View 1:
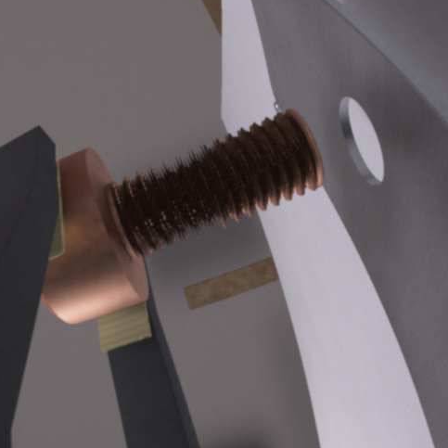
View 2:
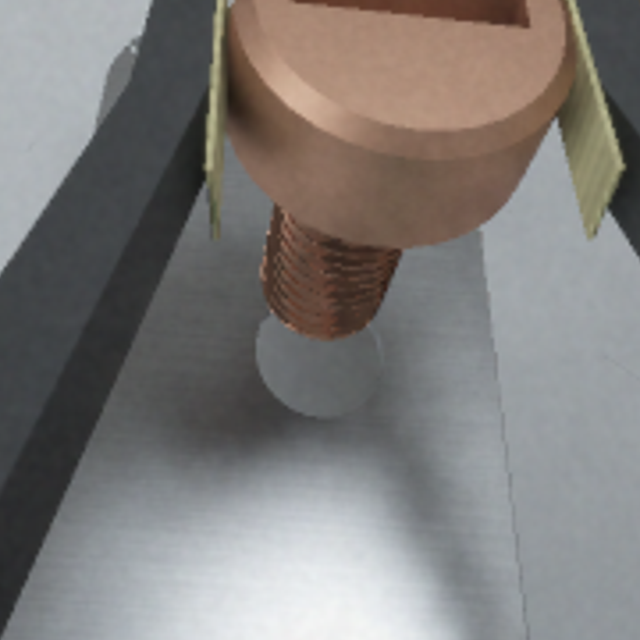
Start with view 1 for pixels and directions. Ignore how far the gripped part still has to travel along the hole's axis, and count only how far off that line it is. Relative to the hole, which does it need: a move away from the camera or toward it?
toward

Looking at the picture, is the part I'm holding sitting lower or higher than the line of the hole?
higher

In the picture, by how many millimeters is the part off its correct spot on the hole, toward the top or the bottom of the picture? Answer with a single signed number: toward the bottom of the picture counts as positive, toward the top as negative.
-3.5 mm

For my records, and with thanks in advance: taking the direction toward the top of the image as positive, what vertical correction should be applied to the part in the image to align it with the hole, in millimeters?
-3.5 mm
